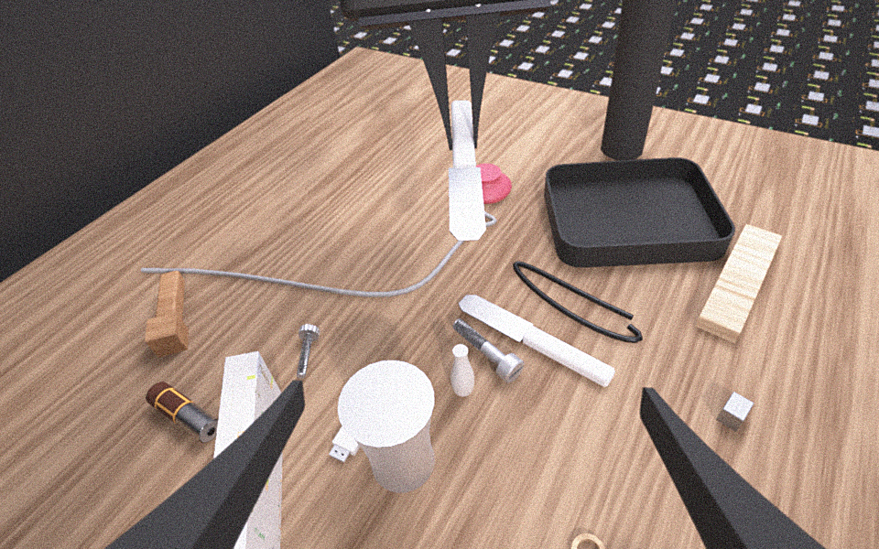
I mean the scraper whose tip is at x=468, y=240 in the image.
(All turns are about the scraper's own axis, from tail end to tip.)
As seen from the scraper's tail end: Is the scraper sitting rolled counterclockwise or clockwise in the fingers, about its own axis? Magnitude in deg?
4.6° counterclockwise
